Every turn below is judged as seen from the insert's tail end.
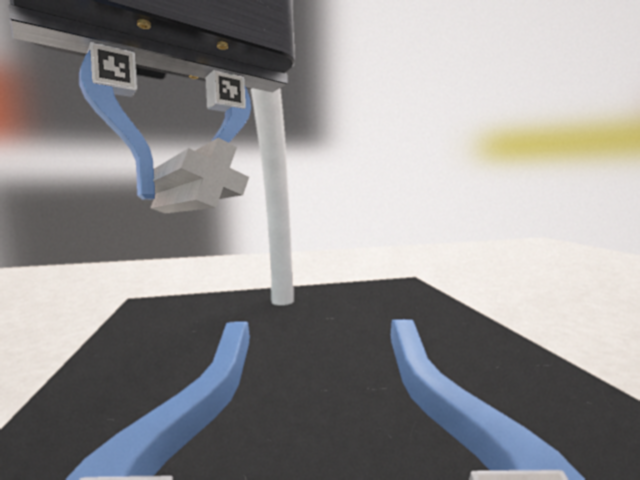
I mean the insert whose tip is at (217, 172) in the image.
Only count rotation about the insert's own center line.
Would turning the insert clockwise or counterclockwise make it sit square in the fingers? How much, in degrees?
clockwise, 22 degrees
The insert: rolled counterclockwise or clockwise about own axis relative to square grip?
counterclockwise
